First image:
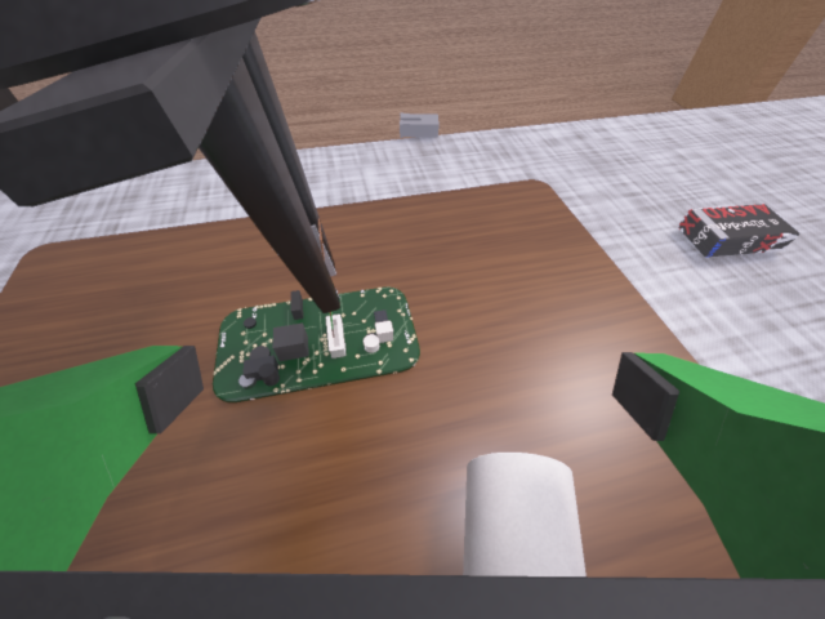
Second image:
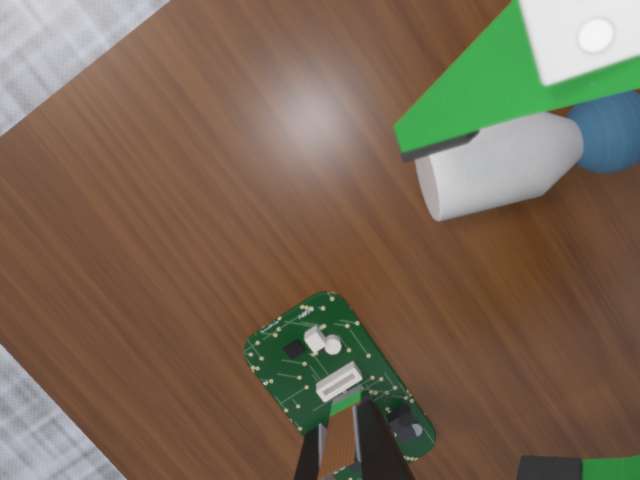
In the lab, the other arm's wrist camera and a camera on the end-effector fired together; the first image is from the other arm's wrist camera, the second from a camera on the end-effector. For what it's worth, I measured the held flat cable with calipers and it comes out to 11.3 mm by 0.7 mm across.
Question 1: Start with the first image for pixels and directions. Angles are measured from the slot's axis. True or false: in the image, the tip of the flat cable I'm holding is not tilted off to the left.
False
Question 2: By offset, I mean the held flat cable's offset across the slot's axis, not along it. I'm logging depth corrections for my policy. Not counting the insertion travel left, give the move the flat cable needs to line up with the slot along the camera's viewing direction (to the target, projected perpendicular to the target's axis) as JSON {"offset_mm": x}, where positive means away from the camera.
{"offset_mm": 2.8}
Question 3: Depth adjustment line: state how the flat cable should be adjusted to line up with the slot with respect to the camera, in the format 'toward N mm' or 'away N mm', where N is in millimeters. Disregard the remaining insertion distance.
away 2.8 mm
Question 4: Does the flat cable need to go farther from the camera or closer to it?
Farther from the camera, by 2.8 mm.
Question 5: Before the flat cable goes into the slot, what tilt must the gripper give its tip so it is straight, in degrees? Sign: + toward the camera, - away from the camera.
-7°
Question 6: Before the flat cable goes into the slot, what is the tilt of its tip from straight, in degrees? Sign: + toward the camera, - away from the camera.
+7°
